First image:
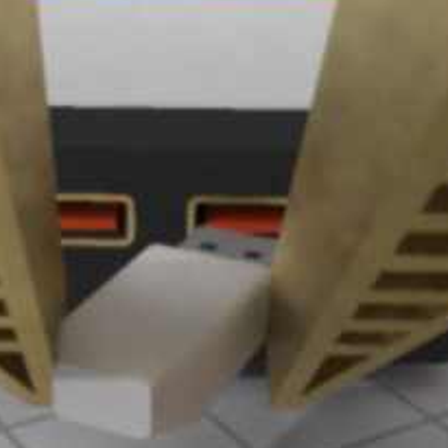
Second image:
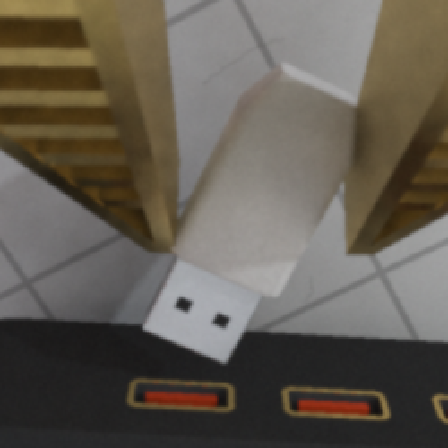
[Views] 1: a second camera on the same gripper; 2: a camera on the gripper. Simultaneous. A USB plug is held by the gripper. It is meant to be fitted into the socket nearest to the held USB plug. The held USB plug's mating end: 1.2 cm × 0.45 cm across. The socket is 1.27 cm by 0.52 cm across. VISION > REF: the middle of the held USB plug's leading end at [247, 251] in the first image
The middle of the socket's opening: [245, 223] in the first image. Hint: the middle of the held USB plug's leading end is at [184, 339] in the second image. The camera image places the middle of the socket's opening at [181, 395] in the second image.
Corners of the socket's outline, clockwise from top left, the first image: [194, 202], [298, 204], [295, 243], [193, 241]
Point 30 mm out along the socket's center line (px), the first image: [252, 336]
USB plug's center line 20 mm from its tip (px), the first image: [179, 320]
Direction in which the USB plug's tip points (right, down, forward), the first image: [0.43, -0.43, 0.80]
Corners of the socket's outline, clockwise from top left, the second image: [135, 382], [228, 387], [228, 408], [132, 403]
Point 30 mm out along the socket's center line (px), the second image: [193, 187]
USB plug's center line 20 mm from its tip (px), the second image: [251, 212]
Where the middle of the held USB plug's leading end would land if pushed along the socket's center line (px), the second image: [181, 395]
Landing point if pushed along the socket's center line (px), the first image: [245, 223]

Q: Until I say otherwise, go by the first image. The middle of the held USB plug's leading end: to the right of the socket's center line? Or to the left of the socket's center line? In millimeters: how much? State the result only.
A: 0.0 mm

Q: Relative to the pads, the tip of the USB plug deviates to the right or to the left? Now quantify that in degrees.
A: 25.1° right

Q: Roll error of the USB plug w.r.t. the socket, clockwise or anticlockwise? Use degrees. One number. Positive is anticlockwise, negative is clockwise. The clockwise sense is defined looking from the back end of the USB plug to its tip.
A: -0.9

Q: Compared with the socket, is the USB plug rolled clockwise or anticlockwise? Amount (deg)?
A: 0.9° clockwise

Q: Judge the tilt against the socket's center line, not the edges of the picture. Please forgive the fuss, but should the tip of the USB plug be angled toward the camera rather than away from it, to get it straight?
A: Yes

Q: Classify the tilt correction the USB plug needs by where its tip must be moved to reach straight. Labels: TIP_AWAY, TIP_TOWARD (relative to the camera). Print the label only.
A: TIP_TOWARD

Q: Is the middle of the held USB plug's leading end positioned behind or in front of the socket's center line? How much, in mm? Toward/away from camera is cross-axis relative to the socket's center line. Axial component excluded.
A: 0.0 mm

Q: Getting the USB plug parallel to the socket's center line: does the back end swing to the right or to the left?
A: Right
